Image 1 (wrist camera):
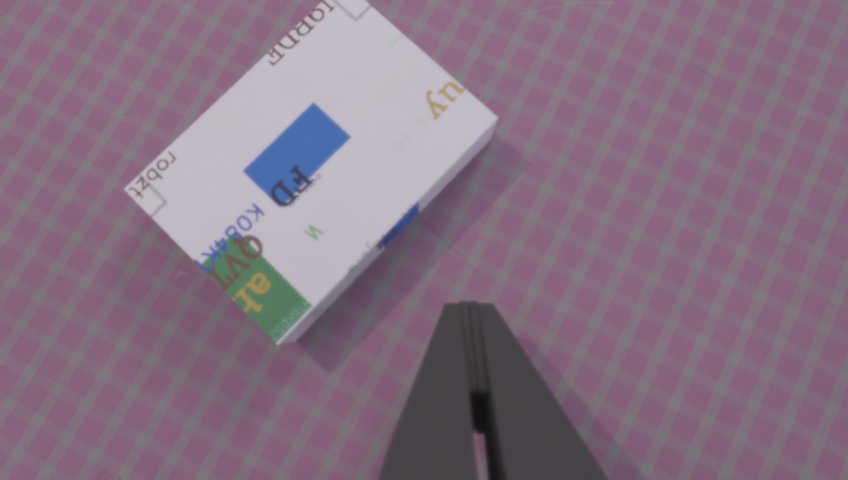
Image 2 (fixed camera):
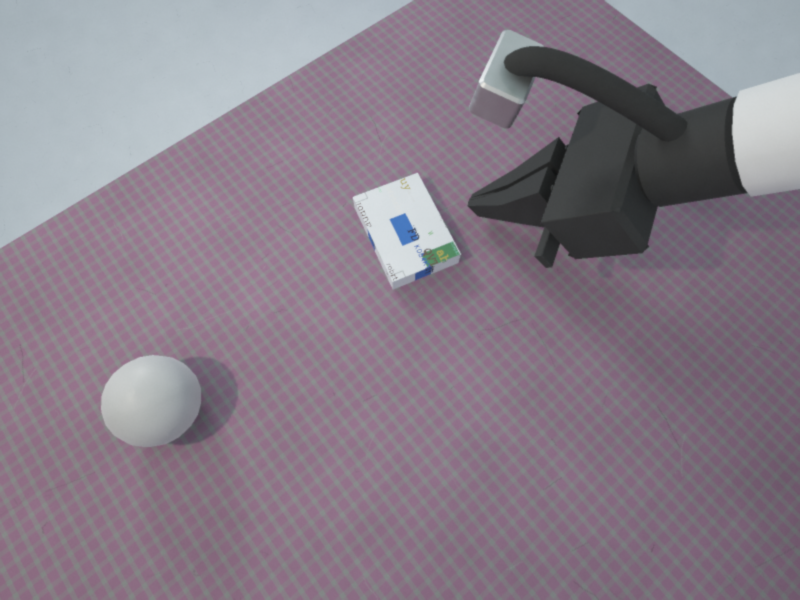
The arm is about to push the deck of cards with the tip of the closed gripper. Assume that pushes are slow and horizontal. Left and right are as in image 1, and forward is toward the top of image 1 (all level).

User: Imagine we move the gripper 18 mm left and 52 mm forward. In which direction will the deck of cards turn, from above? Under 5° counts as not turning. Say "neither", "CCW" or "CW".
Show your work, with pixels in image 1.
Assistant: The push goes from [467, 321] to [397, 129].
In image 1, it goes mostly up.
The center of mass is at [319, 162]. Projected to the push's height, it's at [316, 158].
The push's line passes right of the center of mass.
Pushing up, right of the center of mass, turns it counterclockwise.
Answer: CCW
